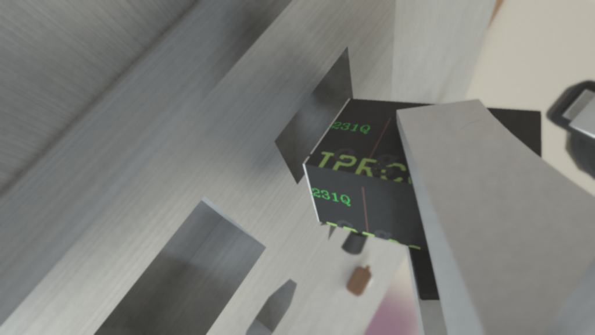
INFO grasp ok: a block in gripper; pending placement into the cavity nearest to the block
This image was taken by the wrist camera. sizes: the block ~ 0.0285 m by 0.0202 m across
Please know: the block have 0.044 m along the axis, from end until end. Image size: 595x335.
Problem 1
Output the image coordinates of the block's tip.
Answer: (333, 158)

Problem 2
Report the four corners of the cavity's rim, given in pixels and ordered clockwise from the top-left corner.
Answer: (347, 45), (354, 104), (297, 184), (274, 141)

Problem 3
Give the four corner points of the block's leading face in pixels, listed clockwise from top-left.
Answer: (348, 98), (355, 154), (317, 221), (302, 163)

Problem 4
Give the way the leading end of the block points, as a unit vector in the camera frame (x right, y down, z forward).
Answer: [-0.86, -0.17, 0.48]

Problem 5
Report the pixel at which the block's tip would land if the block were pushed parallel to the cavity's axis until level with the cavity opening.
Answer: (315, 149)

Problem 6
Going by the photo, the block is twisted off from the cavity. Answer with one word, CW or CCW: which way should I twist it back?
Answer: CCW

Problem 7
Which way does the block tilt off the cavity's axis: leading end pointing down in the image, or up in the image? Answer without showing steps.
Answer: Down

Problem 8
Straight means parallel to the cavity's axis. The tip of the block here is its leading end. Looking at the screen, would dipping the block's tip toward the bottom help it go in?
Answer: No

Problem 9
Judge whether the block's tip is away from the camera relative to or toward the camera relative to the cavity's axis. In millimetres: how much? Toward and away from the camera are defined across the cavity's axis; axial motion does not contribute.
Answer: Away, 5.0 mm

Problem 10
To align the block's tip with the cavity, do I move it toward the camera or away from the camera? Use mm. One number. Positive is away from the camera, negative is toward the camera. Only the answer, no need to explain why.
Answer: -5.0

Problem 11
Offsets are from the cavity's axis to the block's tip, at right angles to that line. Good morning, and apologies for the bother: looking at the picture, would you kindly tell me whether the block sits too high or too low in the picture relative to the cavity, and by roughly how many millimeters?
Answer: Too low, by 7.9 mm

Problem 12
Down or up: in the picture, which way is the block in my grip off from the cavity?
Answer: down
